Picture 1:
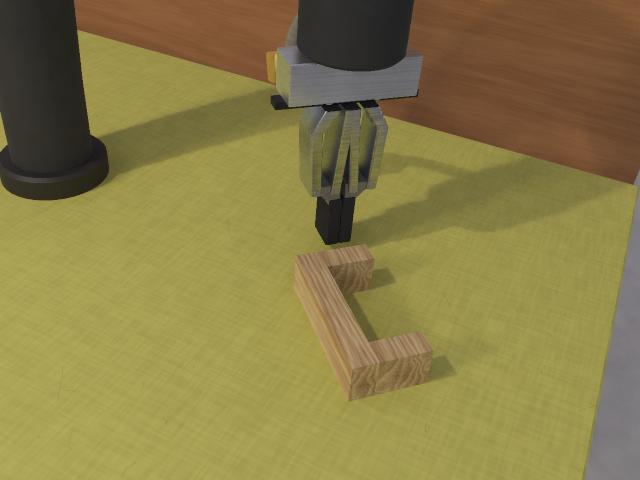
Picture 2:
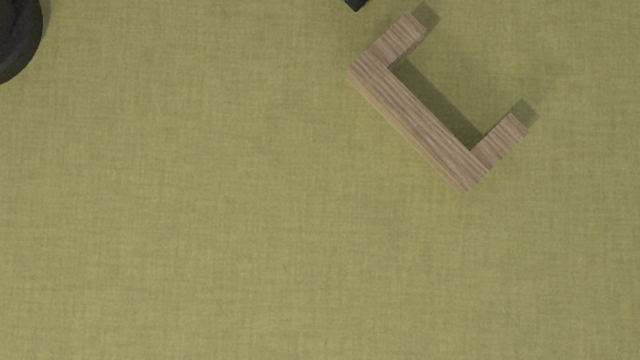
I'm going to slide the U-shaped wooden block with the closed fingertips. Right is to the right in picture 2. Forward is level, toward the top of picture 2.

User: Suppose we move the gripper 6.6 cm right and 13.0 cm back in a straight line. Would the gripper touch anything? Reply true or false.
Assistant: true
